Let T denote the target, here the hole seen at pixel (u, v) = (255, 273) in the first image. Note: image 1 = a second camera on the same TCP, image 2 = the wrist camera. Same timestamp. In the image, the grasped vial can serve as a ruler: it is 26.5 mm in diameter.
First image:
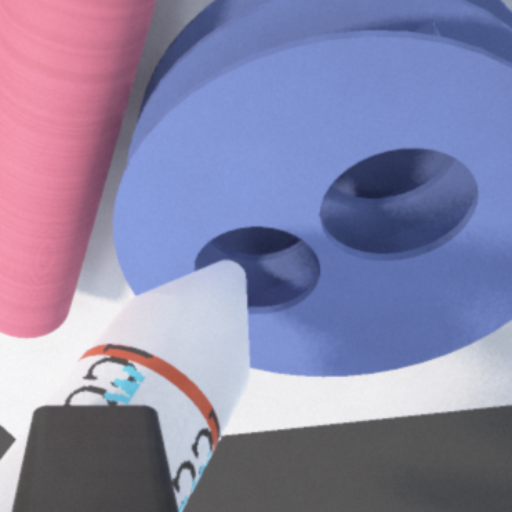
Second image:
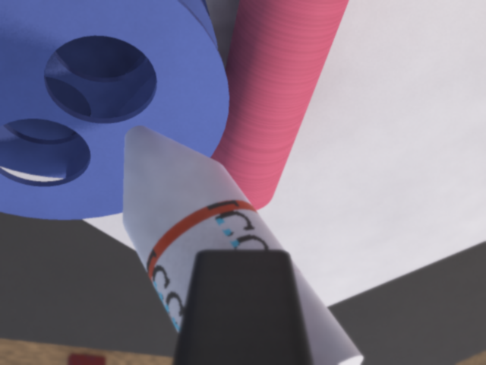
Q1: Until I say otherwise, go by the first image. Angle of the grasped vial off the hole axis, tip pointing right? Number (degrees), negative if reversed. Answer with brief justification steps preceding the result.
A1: Tip at (230, 273)
30 mm back along its center line: (163, 375)
If it were straight, that would be at (220, 397)
The difference has a component of 57.8 px left
At about 5.87 px/mm, that's 57.8 / 5.87 = 9.8 mm
Its rear end leans asin(9.8 / 30) = 19° that way, so its tip points right
Answer: +19

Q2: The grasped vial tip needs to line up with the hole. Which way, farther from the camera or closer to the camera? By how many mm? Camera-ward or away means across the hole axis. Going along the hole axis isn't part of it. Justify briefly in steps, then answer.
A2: The first image: tip at (230, 273), hole at (255, 273)
The second image: tip at (136, 135), hole at (102, 83)
Let g be the gap along the axis, d the offset away from the first image's camera, and s the offset to the right in the first image
s ≈ -5.2 mm
In the first image it looks 0.1 mm out along the axis: 0.71 g + 0.71 d + 0.02 s = 0.1
In the second image it looks 12.7 mm out along the axis: 0.61 g - 0.74 d + 0.27 s = 12.7
Solving: g = 10.6 mm, d = -10.3 mm
Answer: farther, 10.3 mm

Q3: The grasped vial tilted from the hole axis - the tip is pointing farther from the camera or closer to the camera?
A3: farther

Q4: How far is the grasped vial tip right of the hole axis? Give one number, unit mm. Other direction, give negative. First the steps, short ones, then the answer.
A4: Tip at (230, 273), hole at (255, 273)
Gap along the axis ≈ 10.6 mm
Pushed straight in, it lands at (232, 238)
Its miss has a component of 24.5 px left
Scale that way ≈ 4.73 px/mm
Offset = 24.5 / 4.73 = 5.2 mm
Answer: -5.2
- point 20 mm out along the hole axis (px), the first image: (252, 343)
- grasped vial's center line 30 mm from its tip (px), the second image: (189, 220)
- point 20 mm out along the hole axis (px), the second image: (102, 138)
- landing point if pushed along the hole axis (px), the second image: (134, 108)
